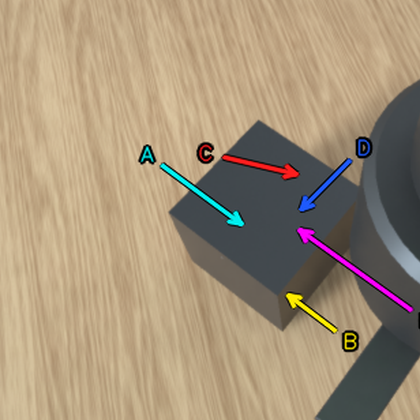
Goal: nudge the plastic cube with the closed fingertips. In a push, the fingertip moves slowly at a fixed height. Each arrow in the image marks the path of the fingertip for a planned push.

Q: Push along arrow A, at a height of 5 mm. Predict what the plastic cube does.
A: It slides along with almost no turn.
